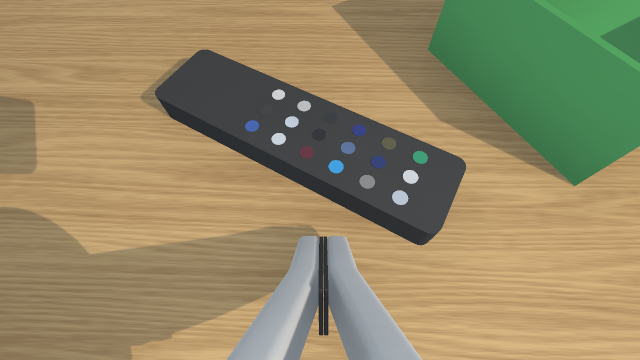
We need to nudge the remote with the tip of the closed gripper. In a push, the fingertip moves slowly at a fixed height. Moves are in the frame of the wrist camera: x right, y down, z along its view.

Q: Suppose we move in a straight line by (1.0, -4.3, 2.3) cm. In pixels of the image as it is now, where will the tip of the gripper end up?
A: (343, 158)

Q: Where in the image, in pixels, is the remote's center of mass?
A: (299, 135)

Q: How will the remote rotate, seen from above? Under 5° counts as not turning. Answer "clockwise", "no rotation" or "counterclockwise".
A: counterclockwise

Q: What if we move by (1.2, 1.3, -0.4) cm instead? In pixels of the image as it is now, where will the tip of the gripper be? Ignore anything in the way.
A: (353, 288)

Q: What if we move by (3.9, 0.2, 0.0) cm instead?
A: (412, 257)
